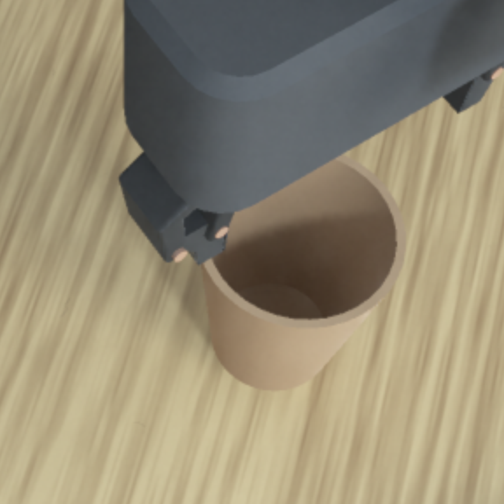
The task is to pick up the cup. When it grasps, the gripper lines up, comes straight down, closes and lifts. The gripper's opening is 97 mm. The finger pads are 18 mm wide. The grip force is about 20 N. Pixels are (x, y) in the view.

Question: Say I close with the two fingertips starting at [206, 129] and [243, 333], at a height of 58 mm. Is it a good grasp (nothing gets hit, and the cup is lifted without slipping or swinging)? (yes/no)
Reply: no
